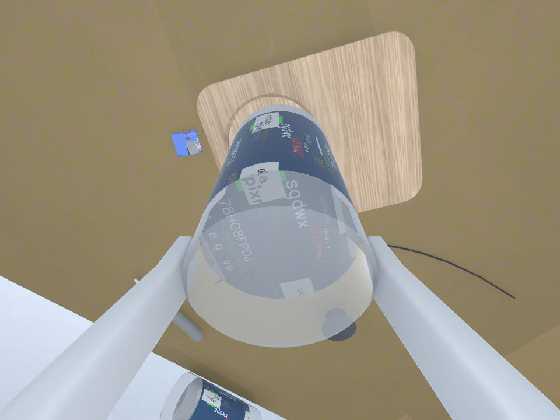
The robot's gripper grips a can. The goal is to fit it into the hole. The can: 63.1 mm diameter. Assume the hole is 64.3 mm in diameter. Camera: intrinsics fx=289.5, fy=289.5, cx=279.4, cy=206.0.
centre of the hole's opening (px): (272, 145)
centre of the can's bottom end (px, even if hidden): (280, 151)
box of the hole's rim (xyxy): [227, 97, 317, 187]
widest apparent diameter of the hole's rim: 91 px
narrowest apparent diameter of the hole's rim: 90 px
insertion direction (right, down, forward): [0.00, -0.42, 0.91]
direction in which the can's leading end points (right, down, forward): [0.00, -0.53, 0.85]
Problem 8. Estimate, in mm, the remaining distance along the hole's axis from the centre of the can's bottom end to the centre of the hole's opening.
Can't tell exactly from nearly end-on: probably 0 to 21 mm. A look from the side would settle it.
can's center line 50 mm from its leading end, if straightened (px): (280, 175)
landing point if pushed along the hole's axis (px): (280, 148)
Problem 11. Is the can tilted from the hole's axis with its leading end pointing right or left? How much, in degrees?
0°
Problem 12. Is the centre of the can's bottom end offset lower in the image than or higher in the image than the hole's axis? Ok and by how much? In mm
lower, 2 mm
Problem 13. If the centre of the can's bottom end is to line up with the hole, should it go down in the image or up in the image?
up
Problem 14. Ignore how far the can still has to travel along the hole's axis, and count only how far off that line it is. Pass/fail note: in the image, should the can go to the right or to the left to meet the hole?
To the left
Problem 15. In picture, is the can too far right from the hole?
Yes
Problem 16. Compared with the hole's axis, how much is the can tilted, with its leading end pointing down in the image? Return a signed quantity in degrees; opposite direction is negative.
-7
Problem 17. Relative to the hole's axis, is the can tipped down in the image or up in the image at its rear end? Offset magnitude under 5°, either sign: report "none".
down
